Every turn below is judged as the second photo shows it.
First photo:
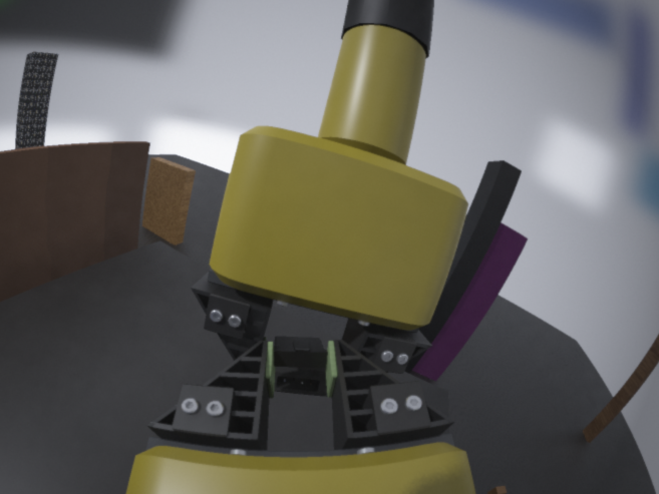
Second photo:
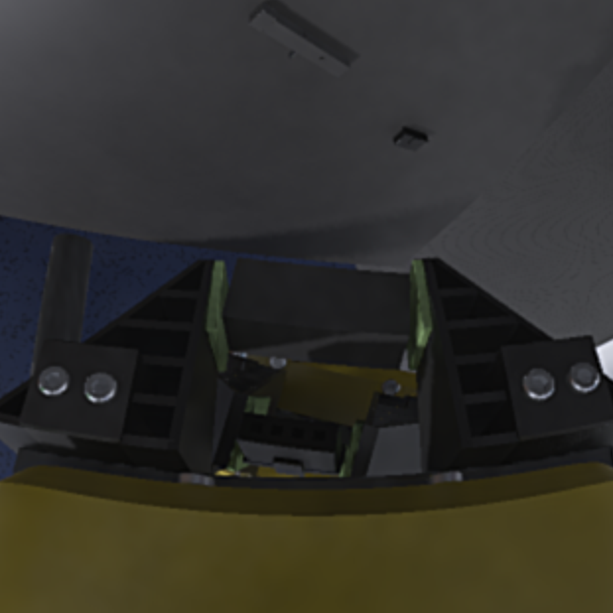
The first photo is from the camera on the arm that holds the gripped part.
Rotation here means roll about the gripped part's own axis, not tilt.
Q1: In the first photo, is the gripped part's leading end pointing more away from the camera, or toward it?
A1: Away

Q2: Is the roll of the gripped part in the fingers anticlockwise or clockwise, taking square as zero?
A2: Anticlockwise

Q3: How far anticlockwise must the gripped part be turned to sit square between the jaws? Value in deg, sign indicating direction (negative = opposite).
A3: -6
